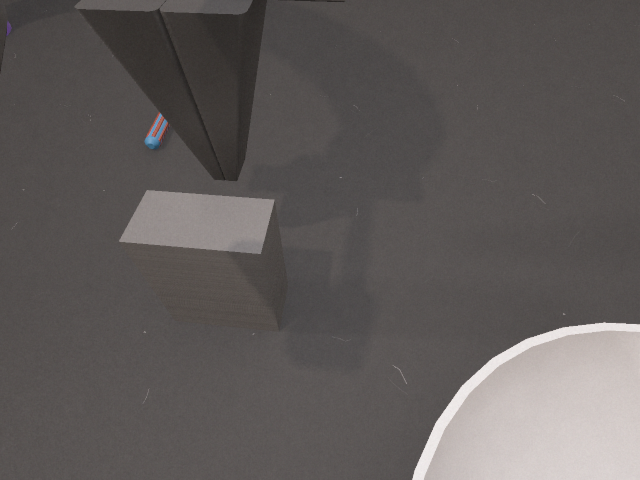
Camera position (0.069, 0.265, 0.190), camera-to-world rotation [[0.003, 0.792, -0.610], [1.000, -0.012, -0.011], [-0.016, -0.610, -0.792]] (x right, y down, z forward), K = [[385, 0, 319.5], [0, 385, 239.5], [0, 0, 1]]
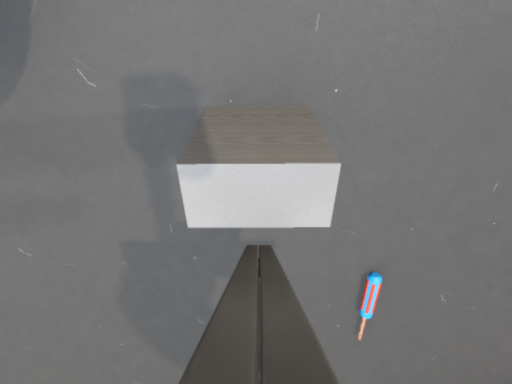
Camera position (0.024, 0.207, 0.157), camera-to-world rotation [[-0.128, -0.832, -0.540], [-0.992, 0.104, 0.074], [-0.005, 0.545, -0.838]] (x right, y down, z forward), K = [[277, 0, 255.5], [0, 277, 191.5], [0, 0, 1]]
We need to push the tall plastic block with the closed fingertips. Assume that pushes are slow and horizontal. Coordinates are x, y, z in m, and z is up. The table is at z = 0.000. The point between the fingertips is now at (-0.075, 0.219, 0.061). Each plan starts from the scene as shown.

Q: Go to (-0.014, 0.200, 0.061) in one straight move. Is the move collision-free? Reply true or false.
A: false

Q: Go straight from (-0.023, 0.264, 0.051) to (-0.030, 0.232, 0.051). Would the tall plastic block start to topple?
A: No

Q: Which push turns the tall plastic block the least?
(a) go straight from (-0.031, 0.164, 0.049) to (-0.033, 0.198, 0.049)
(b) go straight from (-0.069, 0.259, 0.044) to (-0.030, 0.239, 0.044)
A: (a)

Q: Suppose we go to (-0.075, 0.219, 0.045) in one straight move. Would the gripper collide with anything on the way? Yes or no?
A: No

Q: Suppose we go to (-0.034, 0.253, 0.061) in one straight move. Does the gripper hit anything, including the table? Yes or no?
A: Yes

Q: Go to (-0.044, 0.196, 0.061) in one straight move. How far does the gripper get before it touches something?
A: About 0.021 m
